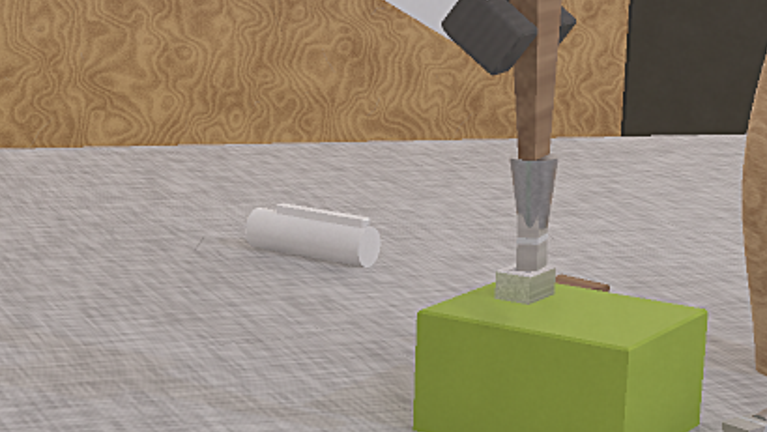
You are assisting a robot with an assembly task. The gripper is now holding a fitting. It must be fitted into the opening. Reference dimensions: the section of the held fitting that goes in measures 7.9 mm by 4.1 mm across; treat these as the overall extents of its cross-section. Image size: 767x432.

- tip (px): (532, 267)
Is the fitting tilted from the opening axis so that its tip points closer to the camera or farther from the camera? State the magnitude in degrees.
closer, 0.6°
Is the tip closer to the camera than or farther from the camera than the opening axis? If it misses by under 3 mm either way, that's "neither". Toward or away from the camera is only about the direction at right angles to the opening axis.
closer
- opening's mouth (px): (526, 267)
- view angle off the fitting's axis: 77.8°
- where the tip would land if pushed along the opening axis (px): (530, 310)
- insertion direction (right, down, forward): [-0.07, 0.95, 0.30]
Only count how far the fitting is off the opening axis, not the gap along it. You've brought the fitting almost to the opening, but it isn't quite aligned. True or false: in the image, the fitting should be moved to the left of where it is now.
True
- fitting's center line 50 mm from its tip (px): (536, 14)
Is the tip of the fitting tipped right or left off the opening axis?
right
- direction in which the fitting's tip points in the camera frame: [-0.03, 0.96, 0.29]
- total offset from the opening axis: 38.5 mm
